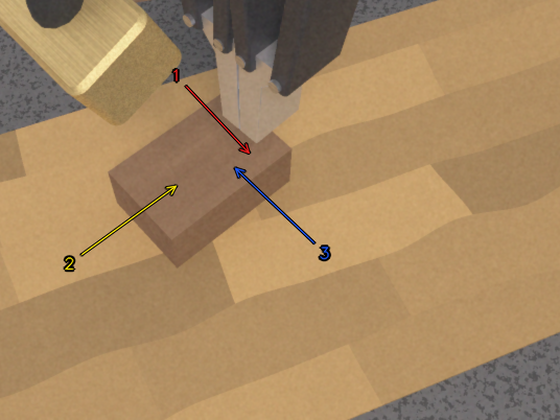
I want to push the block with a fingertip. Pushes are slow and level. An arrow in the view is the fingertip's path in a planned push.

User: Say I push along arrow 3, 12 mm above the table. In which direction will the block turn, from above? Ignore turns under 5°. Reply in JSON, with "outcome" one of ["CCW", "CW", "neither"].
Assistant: {"outcome": "CCW"}
